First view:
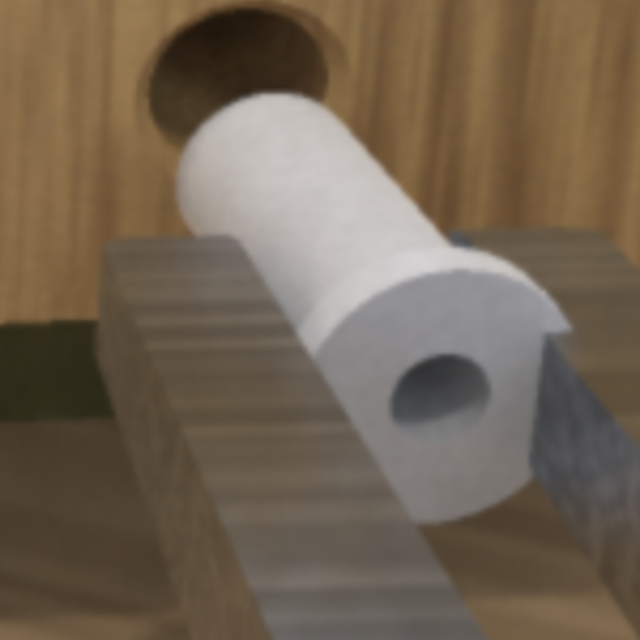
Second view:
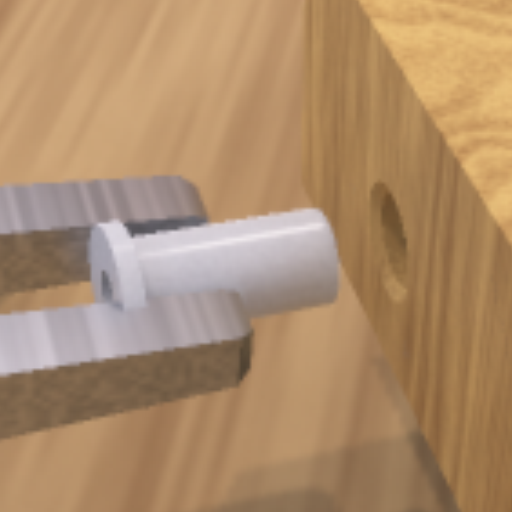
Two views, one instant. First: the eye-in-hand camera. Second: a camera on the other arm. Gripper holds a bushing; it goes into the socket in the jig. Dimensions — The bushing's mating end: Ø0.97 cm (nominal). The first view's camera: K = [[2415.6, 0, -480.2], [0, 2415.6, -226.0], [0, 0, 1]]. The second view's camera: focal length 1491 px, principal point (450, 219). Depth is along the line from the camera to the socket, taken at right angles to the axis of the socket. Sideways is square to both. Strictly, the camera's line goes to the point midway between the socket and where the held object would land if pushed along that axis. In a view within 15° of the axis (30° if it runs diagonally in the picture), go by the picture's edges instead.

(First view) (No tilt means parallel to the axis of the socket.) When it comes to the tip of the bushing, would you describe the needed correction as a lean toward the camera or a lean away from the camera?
Toward
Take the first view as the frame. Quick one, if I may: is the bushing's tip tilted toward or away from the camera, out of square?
Away
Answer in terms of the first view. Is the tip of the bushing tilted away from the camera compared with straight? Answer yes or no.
yes
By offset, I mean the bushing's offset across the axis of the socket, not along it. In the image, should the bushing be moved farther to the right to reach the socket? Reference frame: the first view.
Yes
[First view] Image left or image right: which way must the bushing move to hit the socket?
Image right
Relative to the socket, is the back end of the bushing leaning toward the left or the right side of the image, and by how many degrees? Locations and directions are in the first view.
Toward the right side, 6 degrees
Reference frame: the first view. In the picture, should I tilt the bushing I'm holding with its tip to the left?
No
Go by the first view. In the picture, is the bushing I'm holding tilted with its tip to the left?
Yes
